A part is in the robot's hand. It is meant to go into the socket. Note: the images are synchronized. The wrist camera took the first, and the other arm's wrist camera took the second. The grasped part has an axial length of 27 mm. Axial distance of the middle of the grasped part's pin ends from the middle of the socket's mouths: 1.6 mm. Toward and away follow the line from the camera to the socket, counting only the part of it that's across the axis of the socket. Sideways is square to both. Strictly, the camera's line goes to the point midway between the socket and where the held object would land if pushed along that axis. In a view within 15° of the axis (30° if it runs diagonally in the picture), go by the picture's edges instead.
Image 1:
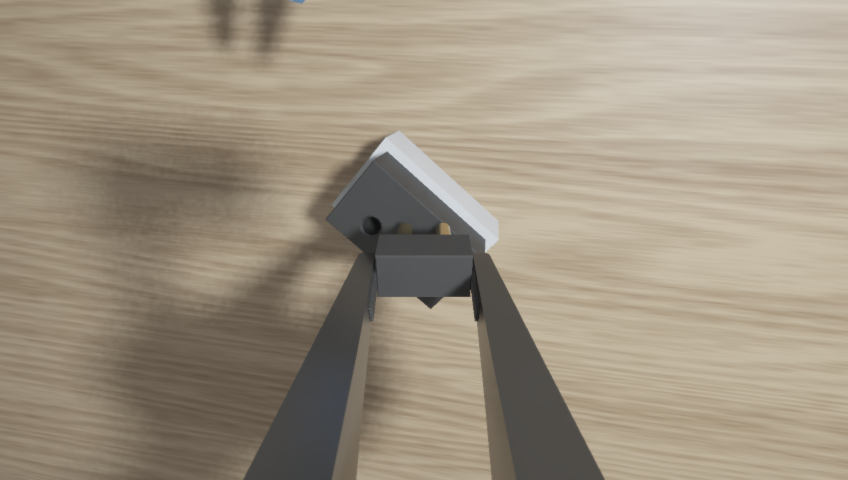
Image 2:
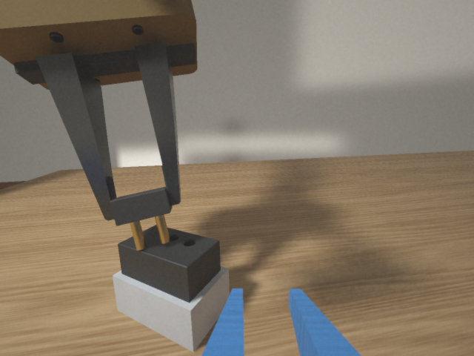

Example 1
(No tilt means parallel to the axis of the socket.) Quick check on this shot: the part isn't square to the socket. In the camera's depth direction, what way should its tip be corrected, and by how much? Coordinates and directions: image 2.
Away from the camera, 9°
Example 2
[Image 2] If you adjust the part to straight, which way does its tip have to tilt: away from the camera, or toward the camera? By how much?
Away from the camera, 9 degrees
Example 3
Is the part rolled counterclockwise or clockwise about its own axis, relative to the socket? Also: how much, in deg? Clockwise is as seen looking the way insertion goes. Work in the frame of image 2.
counterclockwise, 40°
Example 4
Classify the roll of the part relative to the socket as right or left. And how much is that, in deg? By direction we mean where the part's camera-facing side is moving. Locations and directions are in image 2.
right, 40°
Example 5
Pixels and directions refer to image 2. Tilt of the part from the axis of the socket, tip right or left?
right
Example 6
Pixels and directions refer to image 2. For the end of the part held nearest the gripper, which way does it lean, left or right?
left
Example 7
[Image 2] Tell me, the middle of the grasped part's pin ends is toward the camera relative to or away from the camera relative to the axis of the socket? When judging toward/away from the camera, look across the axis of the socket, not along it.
toward
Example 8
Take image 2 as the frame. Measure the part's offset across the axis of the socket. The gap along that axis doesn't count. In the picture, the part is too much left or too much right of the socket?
Too much left
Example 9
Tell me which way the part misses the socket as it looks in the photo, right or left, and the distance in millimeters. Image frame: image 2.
Left, 13.8 millimeters
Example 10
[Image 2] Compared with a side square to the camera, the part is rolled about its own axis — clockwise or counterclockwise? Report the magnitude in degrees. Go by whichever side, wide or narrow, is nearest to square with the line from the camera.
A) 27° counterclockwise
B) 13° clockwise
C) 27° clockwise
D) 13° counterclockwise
B
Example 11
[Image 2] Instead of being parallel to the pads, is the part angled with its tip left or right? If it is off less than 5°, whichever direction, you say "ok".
ok
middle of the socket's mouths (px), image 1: [384, 238]
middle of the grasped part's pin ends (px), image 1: [423, 229]
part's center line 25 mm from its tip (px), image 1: [423, 272]
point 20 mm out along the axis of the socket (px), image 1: [368, 262]
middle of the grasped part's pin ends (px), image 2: [153, 244]
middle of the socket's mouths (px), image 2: [180, 240]
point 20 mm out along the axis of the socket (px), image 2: [178, 205]
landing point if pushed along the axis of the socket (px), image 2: [154, 247]
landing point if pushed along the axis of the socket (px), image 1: [424, 227]
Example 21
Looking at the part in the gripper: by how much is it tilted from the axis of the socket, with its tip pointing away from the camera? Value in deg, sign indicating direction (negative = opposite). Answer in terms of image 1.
-3
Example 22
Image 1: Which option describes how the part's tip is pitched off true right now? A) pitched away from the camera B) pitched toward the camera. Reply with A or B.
B
